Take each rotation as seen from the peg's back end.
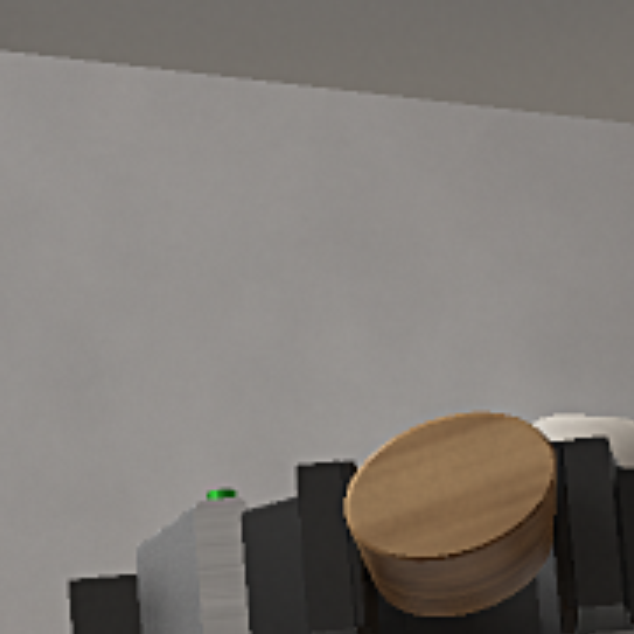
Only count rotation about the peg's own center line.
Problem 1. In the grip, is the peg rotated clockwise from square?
Yes

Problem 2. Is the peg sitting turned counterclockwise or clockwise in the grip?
Clockwise
